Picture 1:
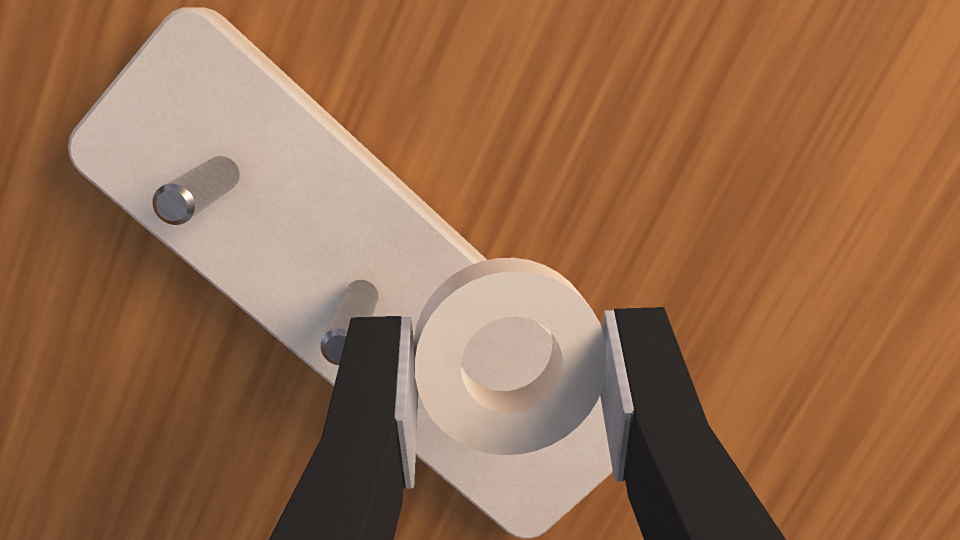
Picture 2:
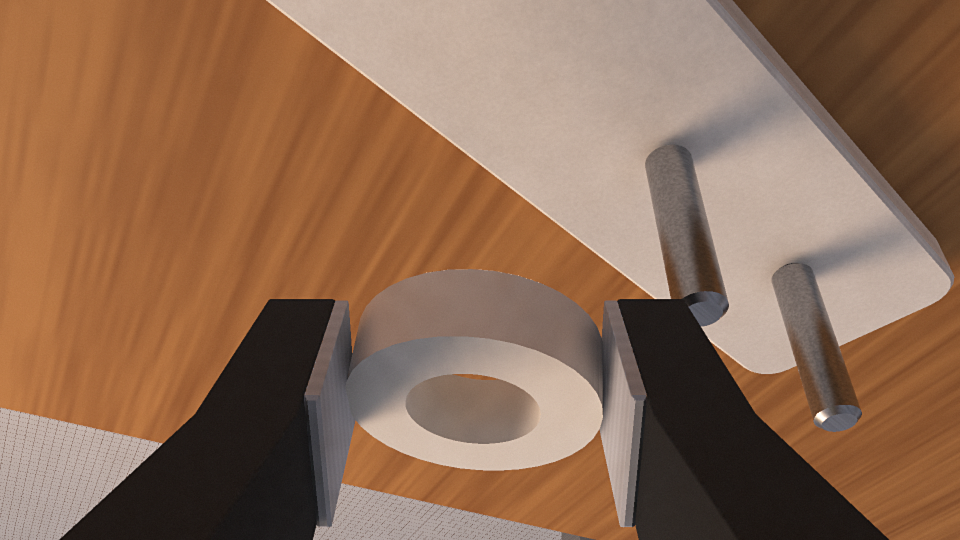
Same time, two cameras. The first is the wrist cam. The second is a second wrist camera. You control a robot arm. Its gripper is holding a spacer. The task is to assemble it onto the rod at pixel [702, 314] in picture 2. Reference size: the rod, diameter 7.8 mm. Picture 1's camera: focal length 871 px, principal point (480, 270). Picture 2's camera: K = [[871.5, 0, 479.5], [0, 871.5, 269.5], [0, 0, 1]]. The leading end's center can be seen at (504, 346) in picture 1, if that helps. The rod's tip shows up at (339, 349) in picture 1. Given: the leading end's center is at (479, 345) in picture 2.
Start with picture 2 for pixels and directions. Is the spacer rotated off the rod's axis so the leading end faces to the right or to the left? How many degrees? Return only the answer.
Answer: right, 5.8°
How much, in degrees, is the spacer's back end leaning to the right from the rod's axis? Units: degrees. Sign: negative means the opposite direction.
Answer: -5.8
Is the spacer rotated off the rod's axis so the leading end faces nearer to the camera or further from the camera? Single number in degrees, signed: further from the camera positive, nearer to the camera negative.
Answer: -1.4
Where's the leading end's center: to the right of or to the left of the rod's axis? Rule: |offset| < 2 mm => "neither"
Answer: left
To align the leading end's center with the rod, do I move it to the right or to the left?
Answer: right
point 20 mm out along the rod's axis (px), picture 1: (321, 392)
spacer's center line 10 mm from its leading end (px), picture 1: (511, 364)
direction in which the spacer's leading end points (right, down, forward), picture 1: [-0.10, -0.24, 0.97]
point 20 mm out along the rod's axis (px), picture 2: (729, 436)
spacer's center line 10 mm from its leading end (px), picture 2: (473, 407)
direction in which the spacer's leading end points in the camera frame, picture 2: [0.09, -0.77, 0.63]
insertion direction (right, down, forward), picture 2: [-0.01, -0.75, 0.66]
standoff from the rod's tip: 4.4 mm
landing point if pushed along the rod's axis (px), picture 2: (479, 320)
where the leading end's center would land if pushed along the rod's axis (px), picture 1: (504, 337)
